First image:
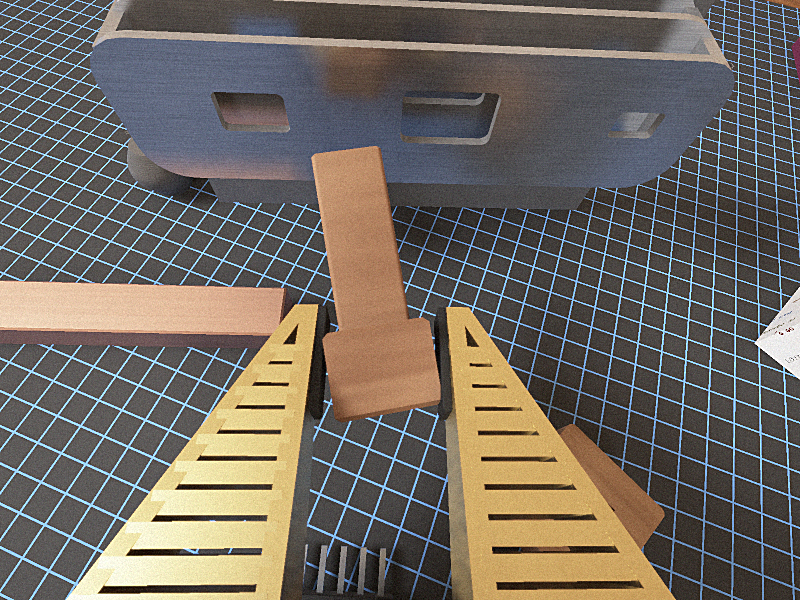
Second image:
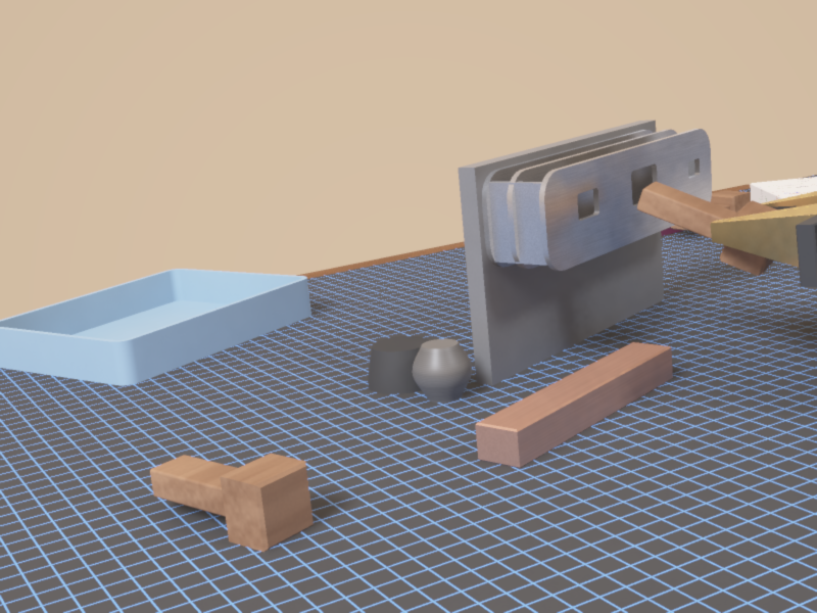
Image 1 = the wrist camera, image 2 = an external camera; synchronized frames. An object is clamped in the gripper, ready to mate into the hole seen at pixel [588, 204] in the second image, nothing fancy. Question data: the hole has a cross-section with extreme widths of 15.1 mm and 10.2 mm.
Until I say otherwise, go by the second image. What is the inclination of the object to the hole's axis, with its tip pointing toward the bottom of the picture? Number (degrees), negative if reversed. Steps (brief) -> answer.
Tip at (645, 195)
20 mm back along its center line: (694, 214)
If it were straight, that would be at (693, 195)
The difference has a component of 18.2 px toward the bottom of the picture
At about 2.7 px/mm, that's 18.2 / 2.7 = 6.7 mm
Its rear end leans asin(6.7 / 20) = 20° that way, so its tip points toward the top of the picture
Final answer: -20

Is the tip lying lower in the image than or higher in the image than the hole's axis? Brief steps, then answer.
Tip at (645, 195), hole at (588, 204)
Gap along the axis ≈ 12.2 mm
Pushed straight in, it lands at (616, 194)
Its miss has a component of 10.3 px toward the top of the picture
Scale that way ≈ 2.64 px/mm
Offset = 10.3 / 2.64 = 3.9 mm
Final answer: Higher

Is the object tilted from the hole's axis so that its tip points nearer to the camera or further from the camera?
Nearer

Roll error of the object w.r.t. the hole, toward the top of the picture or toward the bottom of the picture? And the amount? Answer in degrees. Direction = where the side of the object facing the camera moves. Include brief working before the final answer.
Across its tip, its midline runs from (642, 204) to (648, 185)
Matched to the hole, that would run from (642, 204) to (648, 185)
So it's rolled about 0°
Final answer: 0°

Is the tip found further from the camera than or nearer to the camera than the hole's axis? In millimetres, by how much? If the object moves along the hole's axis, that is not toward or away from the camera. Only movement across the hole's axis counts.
20.9 mm further

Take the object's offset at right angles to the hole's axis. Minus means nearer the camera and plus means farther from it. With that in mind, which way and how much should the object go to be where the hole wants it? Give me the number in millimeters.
-20.9 mm

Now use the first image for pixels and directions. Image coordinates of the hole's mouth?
(251, 113)

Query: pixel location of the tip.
(346, 157)

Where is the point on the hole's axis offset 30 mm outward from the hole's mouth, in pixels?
(229, 224)

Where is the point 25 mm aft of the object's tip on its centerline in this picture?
(365, 274)

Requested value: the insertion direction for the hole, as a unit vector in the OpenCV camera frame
[-0.01, -0.90, 0.44]

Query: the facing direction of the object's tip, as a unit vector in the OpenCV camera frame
[-0.17, -0.98, 0.06]

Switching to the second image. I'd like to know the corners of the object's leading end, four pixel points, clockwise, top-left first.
(643, 189), (653, 182), (647, 200), (636, 207)

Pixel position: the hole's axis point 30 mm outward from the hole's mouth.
(661, 206)

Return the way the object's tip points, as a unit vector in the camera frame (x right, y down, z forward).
[-0.85, -0.39, 0.36]

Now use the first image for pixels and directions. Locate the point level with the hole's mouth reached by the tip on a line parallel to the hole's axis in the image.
(348, 116)

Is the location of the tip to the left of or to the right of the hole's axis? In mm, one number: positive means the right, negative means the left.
20.5

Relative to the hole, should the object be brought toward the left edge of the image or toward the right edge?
It should be brought toward the left edge.
